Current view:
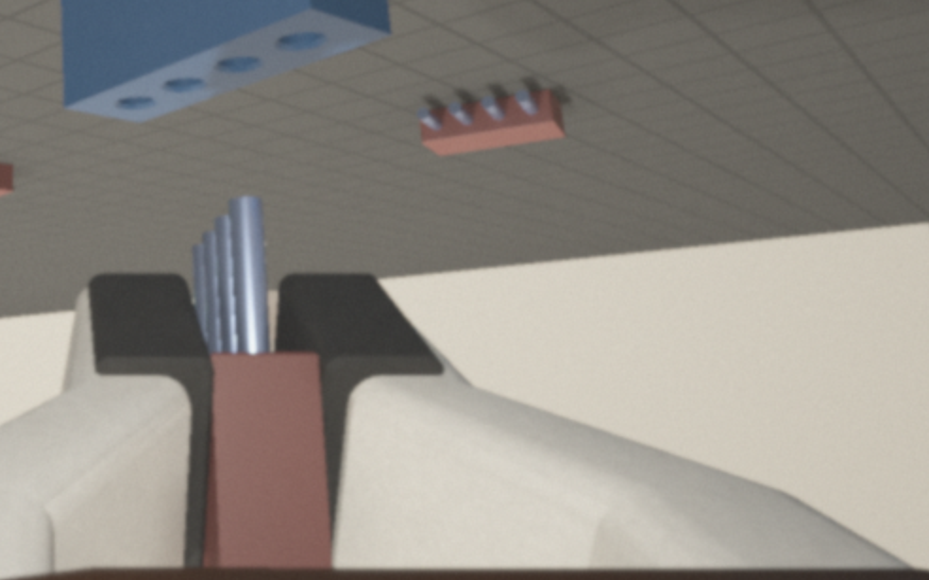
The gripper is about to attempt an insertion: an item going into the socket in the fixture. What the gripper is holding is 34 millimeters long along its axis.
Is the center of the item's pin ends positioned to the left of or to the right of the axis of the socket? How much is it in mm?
0 mm
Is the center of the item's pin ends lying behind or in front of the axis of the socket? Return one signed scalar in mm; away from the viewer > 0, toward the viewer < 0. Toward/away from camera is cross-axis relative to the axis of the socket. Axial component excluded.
+3
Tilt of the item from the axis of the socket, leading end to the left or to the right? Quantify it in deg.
1° right
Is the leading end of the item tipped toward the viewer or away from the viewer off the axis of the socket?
away
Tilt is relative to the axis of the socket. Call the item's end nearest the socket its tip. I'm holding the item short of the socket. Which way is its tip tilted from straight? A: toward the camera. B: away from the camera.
B
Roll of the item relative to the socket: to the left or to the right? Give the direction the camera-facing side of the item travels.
left
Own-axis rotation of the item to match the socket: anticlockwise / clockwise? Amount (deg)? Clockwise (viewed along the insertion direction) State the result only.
36° clockwise
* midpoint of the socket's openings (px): (210, 75)
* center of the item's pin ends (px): (223, 226)
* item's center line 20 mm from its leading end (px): (232, 422)
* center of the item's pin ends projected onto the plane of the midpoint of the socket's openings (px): (213, 83)
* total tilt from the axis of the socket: 2°
